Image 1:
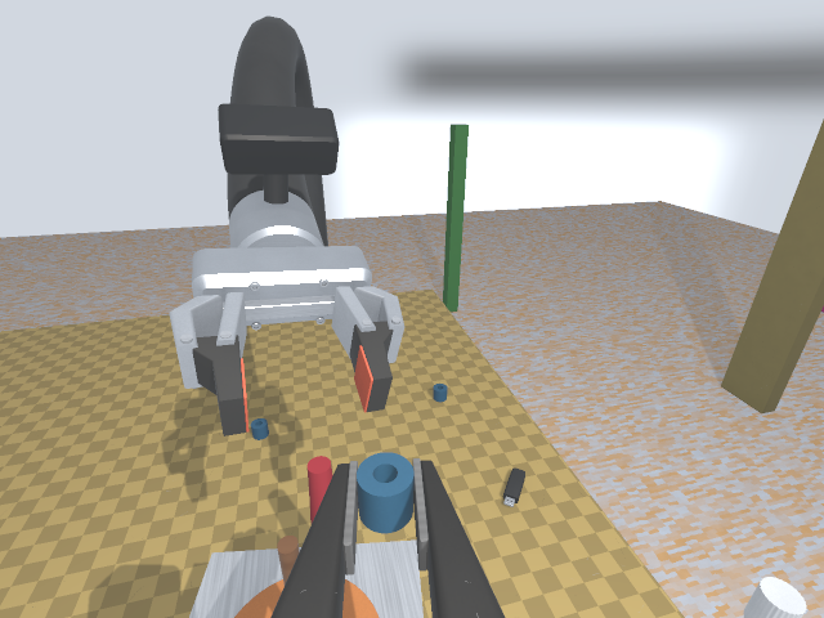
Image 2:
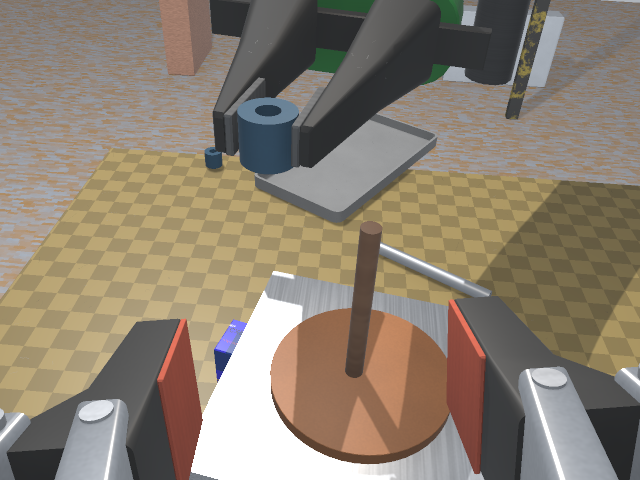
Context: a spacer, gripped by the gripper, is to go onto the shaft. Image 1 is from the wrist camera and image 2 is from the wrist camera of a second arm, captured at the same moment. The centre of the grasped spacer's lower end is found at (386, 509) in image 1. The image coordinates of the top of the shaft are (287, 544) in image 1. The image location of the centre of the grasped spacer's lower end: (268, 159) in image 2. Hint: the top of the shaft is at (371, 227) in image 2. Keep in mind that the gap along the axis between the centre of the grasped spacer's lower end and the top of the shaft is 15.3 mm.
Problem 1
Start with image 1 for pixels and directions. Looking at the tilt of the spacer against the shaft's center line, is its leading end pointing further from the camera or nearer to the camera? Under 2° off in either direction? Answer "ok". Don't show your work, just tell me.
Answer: ok
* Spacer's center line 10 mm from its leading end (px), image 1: (385, 485)
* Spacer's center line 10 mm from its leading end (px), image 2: (268, 127)
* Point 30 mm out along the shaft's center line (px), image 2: (382, 132)
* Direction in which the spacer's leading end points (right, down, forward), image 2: [-0.04, 0.78, 0.62]
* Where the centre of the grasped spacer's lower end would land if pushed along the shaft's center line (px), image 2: (269, 205)
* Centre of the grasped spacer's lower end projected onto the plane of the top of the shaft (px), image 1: (387, 543)
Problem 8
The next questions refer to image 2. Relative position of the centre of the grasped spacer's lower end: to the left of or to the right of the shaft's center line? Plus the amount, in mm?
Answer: 29.8 mm left
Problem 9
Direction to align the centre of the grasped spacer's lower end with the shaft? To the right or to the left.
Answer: Right
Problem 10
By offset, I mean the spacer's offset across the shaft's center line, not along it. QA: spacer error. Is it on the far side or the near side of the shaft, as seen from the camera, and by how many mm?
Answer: Far side, 8.7 mm
